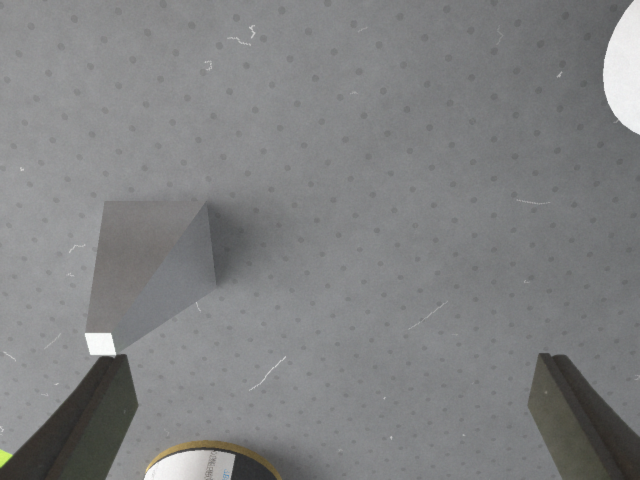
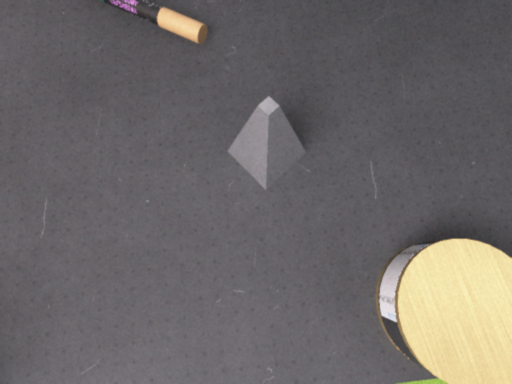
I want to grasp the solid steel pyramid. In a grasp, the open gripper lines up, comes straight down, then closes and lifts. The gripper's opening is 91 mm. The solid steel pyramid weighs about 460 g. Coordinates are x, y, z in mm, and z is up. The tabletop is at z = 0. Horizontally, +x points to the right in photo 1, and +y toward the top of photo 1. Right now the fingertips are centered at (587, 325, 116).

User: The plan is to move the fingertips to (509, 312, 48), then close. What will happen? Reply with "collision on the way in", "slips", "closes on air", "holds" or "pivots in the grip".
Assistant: holds

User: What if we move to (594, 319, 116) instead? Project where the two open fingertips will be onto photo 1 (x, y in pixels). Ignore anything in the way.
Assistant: (165, 401) and (554, 400)

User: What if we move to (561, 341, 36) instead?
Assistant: (130, 190) and (384, 187)

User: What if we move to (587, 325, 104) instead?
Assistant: (150, 346) and (514, 345)

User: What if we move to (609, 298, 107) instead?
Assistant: (241, 433) and (581, 433)

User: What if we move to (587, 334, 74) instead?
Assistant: (177, 260) and (485, 257)

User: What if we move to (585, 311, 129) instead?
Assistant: (113, 471) and (529, 472)

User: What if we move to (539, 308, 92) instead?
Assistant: (7, 367) and (321, 366)
